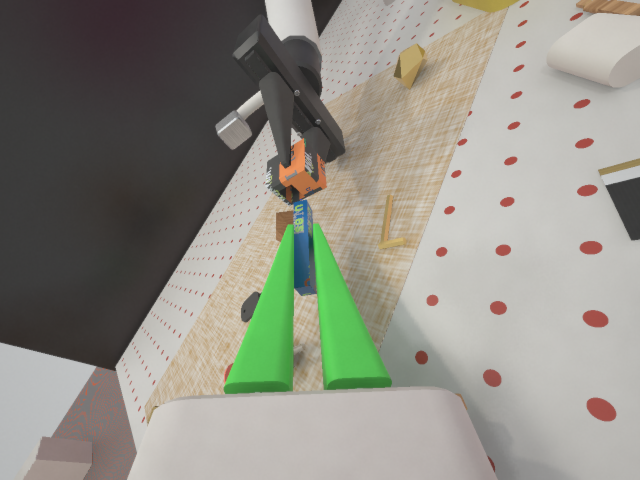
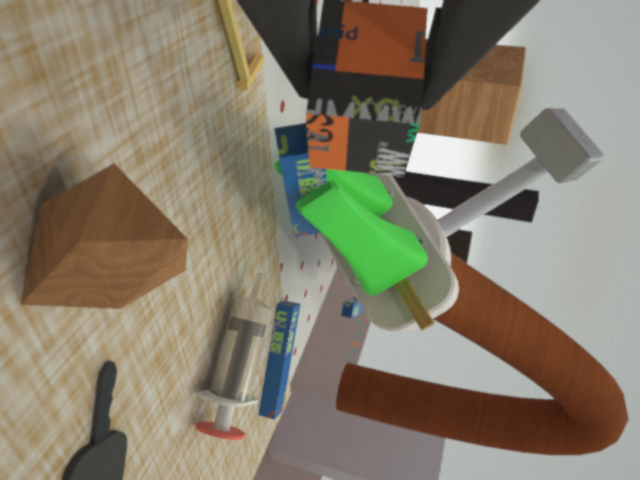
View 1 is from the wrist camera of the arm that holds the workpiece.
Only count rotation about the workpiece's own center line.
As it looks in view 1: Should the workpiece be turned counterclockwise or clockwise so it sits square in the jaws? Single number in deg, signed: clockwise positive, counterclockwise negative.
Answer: 18
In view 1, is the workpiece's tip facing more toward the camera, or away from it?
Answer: Away
